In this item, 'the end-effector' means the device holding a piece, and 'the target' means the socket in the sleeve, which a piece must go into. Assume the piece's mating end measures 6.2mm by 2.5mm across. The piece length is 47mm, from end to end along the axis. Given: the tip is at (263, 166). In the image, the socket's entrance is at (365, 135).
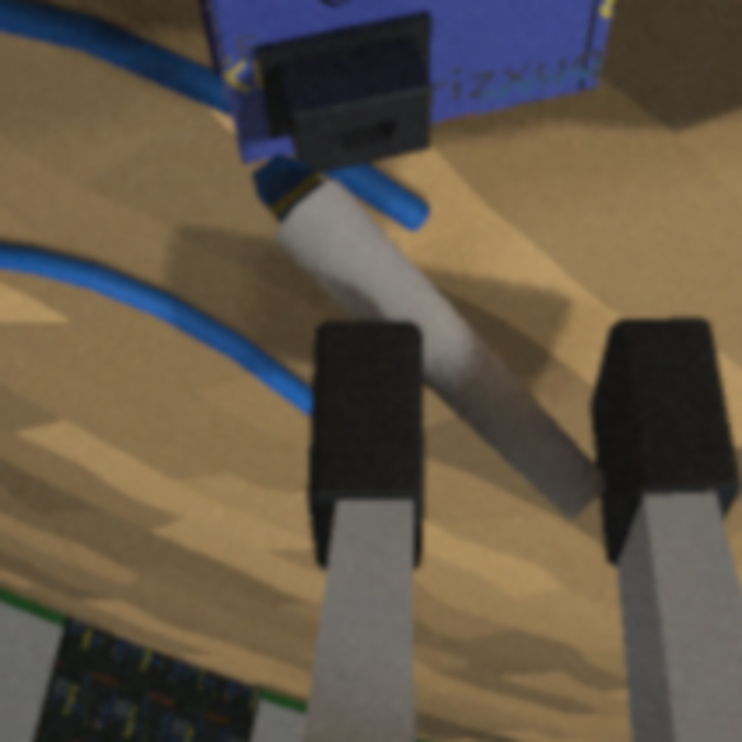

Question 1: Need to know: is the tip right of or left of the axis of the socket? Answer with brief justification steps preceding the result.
Tip at (263, 166), socket at (365, 135)
Gap along the axis ≈ 1.0 mm
Pushed straight in, it lands at (262, 158)
Its miss has a component of 106.1 px left
Scale that way ≈ 9.73 px/mm
Offset = 106.1 / 9.73 = 10.9 mm
Final answer: Left

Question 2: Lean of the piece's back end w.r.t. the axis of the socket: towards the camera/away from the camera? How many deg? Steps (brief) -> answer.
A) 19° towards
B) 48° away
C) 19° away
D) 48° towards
If it were straight, the piece would be seen about 53° from end-on
It's seen about 72° from end-on
Its back end leans 72 - 53 = 19° away from the camera, so its tip points towards the camera
Final answer: C

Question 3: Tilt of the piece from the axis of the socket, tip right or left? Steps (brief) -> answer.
Tip at (263, 166)
30 mm back along its center line: (470, 379)
If it were straight, that would be at (331, 430)
The difference has a component of 148.7 px right
At about 10.82 px/mm, that's 148.7 / 10.82 = 13.7 mm
Its back end leans asin(13.7 / 30) = 27° that way, so its tip points left
Final answer: Left

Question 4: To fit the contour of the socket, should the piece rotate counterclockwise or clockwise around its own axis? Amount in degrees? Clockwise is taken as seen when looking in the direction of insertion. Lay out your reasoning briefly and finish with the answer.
Across its tip, its midline runs from (251, 176) to (276, 156)
Matched to the socket, that would run from (251, 176) to (276, 155)
So it's rolled about 2° clockwise
Final answer: 2° counterclockwise

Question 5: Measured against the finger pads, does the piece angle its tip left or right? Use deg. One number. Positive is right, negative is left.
-43
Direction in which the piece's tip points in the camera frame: [-0.69, -0.69, 0.23]
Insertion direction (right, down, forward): [-0.26, -0.78, 0.58]
